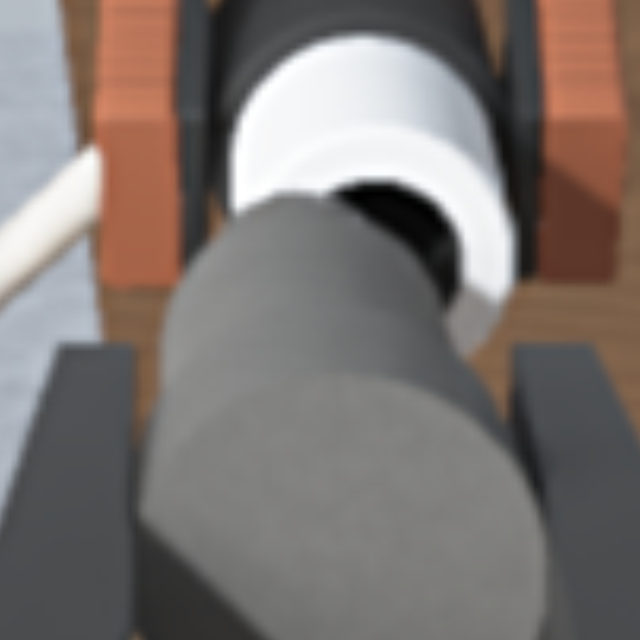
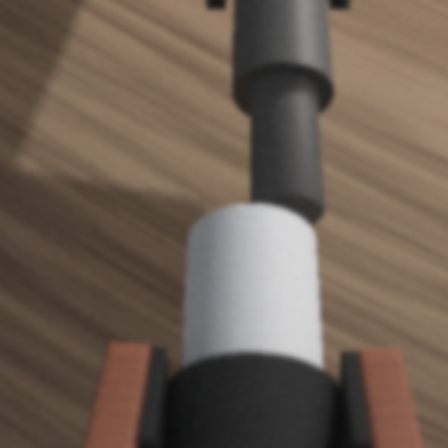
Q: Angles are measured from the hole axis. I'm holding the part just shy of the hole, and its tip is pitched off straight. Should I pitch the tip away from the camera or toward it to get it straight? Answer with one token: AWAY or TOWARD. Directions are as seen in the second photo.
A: TOWARD
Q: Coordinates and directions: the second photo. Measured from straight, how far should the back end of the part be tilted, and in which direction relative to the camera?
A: 5.9°, away from the camera
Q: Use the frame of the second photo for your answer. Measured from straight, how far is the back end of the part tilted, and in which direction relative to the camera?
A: 5.9°, toward the camera
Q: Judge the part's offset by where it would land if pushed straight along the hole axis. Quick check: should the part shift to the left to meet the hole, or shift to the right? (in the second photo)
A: It should shift to the left.
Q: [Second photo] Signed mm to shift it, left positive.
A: 4.4 mm
